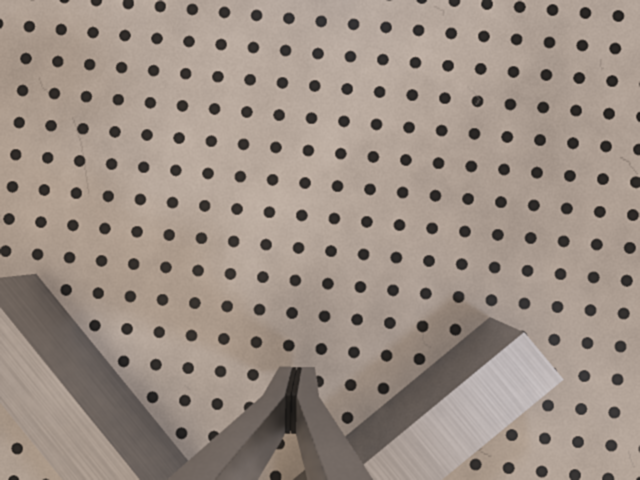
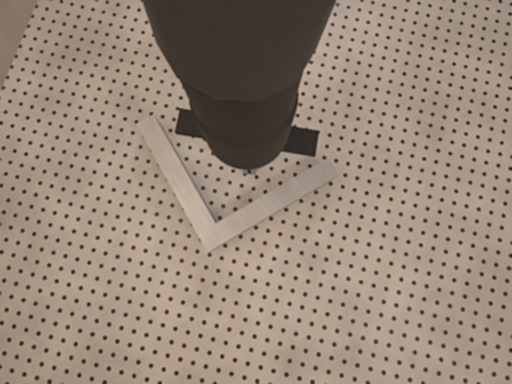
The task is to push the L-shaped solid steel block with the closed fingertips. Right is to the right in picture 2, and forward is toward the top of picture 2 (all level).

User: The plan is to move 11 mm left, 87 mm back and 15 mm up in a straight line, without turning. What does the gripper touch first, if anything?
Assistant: The L-shaped solid steel block
